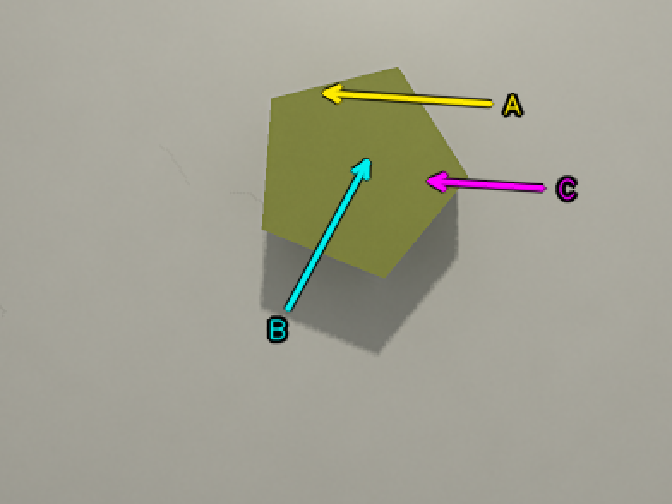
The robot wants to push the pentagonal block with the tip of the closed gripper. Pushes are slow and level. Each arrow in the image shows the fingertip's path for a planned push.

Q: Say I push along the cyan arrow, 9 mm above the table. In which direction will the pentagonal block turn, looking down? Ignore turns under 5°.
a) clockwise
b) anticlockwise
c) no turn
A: c
